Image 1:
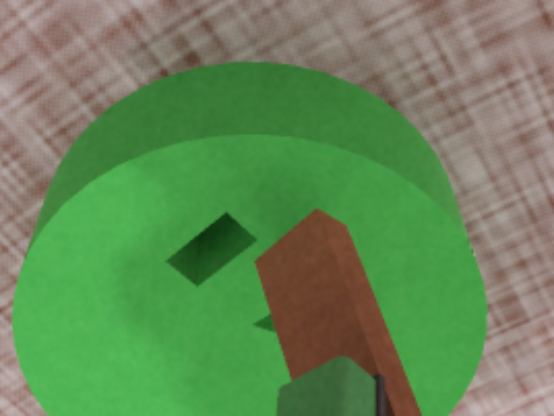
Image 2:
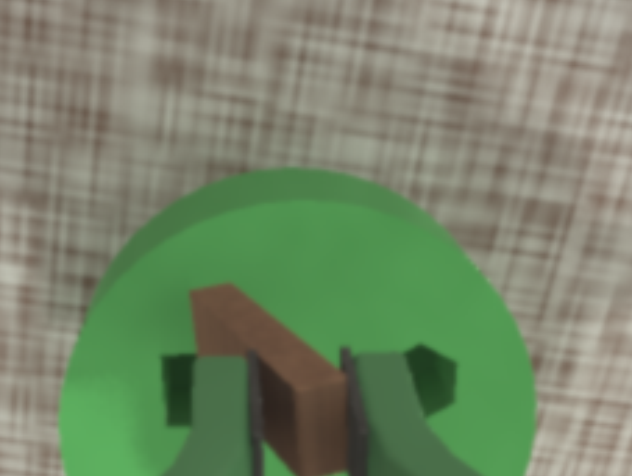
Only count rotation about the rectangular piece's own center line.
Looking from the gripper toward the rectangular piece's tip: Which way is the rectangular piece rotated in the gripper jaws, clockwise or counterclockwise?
Counterclockwise
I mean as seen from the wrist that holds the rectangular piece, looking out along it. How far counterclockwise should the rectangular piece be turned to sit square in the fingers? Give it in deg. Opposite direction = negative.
-4
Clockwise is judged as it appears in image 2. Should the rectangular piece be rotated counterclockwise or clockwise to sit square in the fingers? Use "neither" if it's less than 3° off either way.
Clockwise
